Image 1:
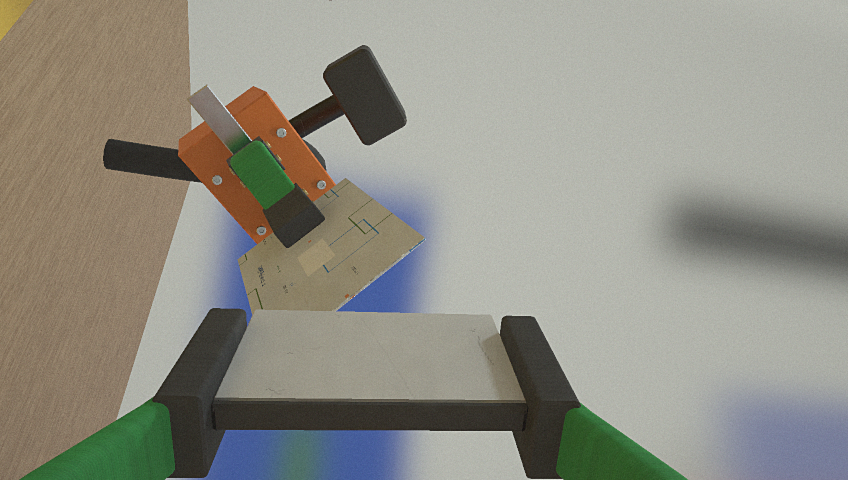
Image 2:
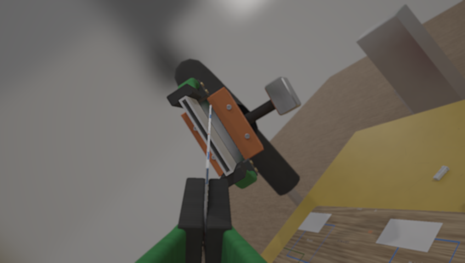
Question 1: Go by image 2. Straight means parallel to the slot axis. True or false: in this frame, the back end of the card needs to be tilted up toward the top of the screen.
True
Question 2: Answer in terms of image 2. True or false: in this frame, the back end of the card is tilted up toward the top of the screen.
False
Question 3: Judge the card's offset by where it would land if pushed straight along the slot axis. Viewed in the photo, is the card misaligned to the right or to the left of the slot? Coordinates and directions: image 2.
Right
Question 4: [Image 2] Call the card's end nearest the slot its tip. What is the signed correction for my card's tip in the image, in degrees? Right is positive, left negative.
7.1°
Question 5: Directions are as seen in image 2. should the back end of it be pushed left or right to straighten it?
left
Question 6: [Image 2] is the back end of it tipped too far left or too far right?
right
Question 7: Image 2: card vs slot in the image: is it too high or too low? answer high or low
low
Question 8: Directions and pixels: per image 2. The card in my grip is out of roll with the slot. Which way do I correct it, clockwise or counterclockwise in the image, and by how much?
Counterclockwise, by 36.0°.
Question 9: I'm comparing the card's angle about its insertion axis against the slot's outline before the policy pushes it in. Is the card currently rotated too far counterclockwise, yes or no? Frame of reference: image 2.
No.
